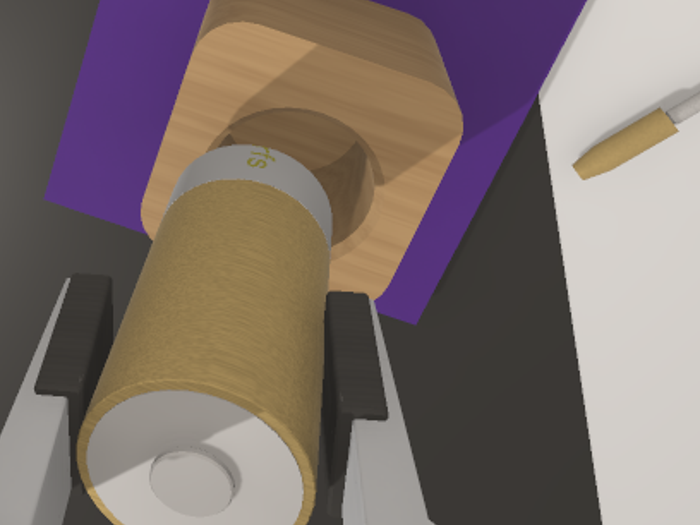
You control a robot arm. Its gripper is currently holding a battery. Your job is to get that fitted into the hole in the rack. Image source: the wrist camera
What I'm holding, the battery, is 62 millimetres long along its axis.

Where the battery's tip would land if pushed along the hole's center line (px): [253, 186]
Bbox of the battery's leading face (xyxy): [171, 143, 332, 282]
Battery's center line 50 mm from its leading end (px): [207, 412]

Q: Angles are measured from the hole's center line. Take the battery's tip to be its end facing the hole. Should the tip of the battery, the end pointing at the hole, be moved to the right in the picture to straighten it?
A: No

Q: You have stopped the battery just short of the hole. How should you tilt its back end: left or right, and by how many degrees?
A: Right, 3°
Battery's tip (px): [250, 215]

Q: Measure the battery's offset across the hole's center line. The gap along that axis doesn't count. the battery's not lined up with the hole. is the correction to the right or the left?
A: to the right

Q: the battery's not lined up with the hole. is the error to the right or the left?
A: to the left
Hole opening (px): [290, 190]
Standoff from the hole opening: 11 mm
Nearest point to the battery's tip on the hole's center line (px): [288, 220]

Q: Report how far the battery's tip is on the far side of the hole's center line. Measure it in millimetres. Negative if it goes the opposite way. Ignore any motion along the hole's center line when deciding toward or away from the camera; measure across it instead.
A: 0

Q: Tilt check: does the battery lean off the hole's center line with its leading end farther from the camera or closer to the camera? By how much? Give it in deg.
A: 0°
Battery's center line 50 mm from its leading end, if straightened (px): [227, 416]
